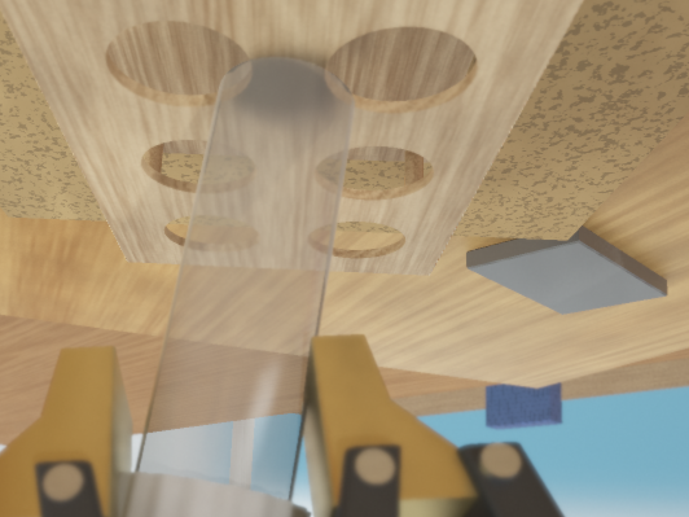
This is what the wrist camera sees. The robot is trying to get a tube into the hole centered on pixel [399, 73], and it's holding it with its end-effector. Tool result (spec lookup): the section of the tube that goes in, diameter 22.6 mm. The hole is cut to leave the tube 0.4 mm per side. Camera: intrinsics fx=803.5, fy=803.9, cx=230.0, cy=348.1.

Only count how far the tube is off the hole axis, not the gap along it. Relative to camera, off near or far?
Far

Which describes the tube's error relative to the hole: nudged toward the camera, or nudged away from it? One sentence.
It's nudged away from the camera.

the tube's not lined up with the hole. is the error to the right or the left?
to the left

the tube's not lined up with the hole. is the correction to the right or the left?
to the right

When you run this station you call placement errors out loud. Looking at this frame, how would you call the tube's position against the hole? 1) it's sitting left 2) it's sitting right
1

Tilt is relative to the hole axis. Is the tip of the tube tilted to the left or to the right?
The tip is tilted to the right.

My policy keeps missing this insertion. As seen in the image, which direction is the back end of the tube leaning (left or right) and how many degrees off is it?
Left, 6 degrees

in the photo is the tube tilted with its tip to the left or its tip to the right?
right

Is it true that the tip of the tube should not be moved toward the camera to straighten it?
No

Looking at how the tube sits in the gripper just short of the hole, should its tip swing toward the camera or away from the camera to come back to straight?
Its tip should swing 4° toward the camera.
